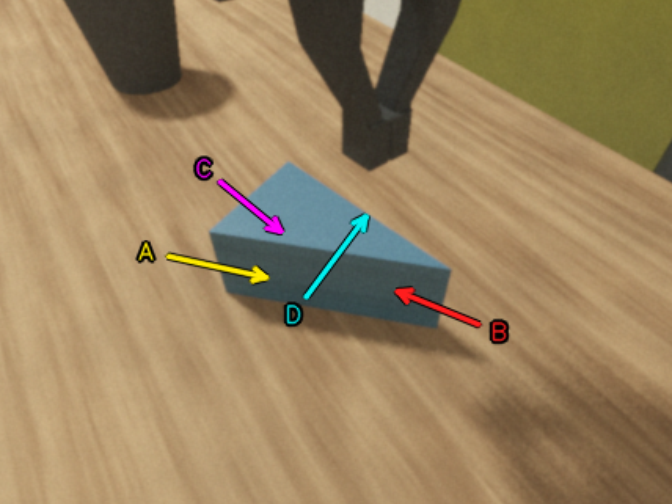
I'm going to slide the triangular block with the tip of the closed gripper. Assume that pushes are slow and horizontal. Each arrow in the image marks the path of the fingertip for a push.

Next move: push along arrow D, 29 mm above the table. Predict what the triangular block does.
It slides, and turns counterclockwise by about 50° (seen from above).
